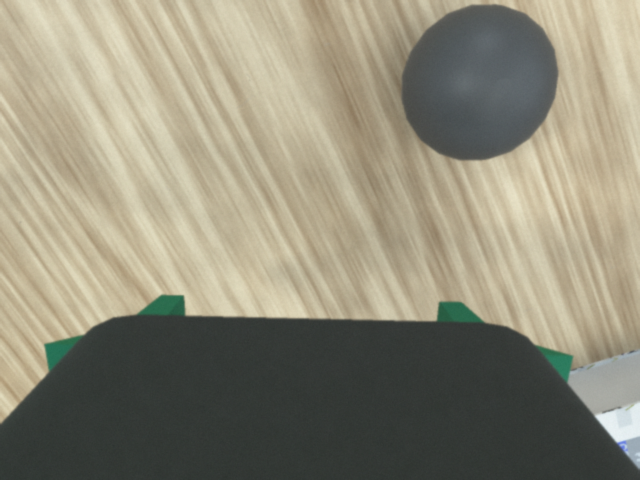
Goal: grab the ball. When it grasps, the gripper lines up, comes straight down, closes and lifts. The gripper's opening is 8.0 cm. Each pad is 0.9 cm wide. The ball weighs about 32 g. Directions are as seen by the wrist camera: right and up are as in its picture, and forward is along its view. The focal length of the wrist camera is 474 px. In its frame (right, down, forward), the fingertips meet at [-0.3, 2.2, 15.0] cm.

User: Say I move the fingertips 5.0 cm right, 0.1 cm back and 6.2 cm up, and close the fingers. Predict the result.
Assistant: It's held firmly, and lifts cleanly.

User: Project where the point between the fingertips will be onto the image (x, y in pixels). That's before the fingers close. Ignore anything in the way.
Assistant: [471, 113]

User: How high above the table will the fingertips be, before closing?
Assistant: 2.8 cm
